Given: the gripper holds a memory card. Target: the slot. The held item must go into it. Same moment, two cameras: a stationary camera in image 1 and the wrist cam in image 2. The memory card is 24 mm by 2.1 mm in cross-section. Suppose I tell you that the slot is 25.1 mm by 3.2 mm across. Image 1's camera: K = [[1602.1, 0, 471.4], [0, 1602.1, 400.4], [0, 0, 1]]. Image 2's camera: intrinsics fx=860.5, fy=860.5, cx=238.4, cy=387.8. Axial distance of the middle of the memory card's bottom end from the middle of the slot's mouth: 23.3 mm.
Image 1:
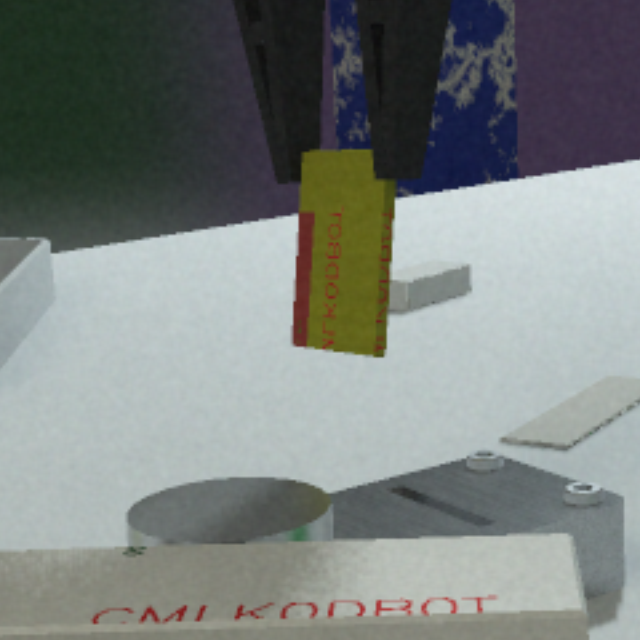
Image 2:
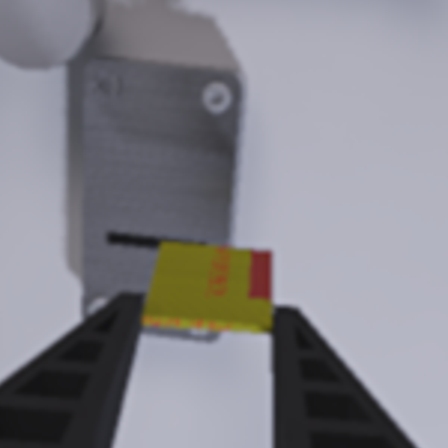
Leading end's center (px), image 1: (336, 351)
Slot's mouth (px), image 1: (439, 505)
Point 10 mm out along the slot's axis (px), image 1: (437, 445)
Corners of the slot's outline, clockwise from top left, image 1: (386, 490), (401, 486), (497, 522), (481, 527)
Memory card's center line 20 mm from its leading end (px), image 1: (344, 226)
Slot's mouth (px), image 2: (156, 243)
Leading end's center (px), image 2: (217, 249)
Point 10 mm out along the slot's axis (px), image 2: (148, 253)
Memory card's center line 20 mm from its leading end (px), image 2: (211, 294)
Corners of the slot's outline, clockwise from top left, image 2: (106, 231), (207, 242), (206, 255), (106, 243)
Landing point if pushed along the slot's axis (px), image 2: (229, 225)
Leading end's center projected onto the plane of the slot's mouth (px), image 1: (344, 489)
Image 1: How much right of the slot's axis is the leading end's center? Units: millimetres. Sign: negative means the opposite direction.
-15
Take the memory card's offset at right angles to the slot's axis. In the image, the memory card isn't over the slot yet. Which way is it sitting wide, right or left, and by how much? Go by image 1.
Left, 15 mm
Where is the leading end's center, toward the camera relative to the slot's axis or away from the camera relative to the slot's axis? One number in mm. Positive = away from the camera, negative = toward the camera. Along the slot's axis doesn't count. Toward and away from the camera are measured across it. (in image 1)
11
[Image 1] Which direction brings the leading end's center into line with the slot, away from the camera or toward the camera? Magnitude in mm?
11 mm toward
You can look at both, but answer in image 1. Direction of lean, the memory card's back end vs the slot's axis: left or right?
Right
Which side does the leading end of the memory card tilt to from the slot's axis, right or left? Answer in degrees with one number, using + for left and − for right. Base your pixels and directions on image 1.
6
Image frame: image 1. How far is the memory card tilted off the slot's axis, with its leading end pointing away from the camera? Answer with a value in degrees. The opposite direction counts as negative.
-10
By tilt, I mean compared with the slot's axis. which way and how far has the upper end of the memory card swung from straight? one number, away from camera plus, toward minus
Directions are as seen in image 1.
+10°
